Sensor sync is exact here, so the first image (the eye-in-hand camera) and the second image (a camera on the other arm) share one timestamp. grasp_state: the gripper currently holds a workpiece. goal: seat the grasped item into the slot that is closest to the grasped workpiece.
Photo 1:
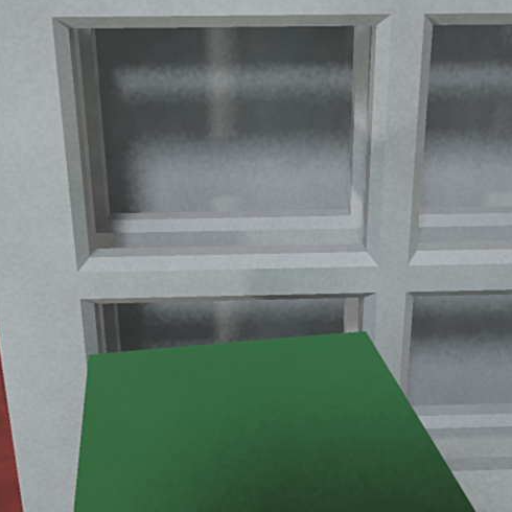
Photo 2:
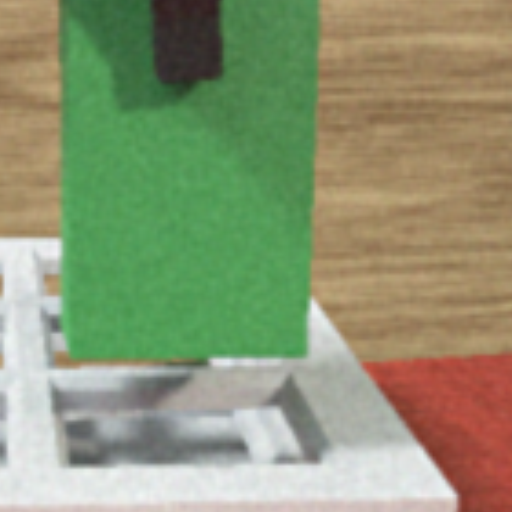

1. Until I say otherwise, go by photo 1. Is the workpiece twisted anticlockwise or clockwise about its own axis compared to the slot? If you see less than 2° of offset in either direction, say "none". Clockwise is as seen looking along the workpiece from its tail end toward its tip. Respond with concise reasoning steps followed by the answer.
Across its tip, its midline runs from [97, 447] to [360, 419]
Matched to the slot, that would run from [97, 448] to [360, 419]
So it's rolled about 0°
=> none
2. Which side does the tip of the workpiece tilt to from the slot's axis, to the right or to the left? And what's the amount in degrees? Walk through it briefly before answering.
Tip at [232, 433]
10 mm back along its center line: [240, 471]
If it were straight, that would be at [232, 471]
The difference has a component of 8.1 px to the right
At about 6.15 px/mm, that's 8.1 / 6.15 = 1.3 mm
Its tail end leans asin(1.3 / 10) = 7° that way, so its tip points to the left
=> left, 7°
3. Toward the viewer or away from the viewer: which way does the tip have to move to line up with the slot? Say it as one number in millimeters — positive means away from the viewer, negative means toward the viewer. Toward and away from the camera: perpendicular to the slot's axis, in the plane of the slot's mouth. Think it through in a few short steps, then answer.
Photo 1: tip at [232, 433], slot at [232, 399]
Photo 2: tip at [175, 342], slot at [183, 416]
Let g be the gap along the axis, d the offset away from photo 1's camera, and s the offset to the right in photo 1
s ≈ 0.1 mm
In photo 1 it looks 5.8 mm out along the axis: 0.56 g + 0.83 d = 5.8
In photo 2 it looks 12.2 mm out along the axis: 0.96 g + 0.02 d + 0.28 s = 12.2
Solving: g = 12.7 mm, d = -1.6 mm
=> 1.6
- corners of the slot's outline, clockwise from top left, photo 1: [92, 308], [365, 302], [357, 480], [109, 488]
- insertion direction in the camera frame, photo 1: [-0.04, -0.34, 0.94]
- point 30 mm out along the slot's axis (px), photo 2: [188, 236]
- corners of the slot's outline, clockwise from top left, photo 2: [58, 379], [280, 375], [327, 459], [70, 463]
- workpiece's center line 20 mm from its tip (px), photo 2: [177, 217]
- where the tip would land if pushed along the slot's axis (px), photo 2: [173, 416]
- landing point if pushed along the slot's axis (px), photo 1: [232, 392]
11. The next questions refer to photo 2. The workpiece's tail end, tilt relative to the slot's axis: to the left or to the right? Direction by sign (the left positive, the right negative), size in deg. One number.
1
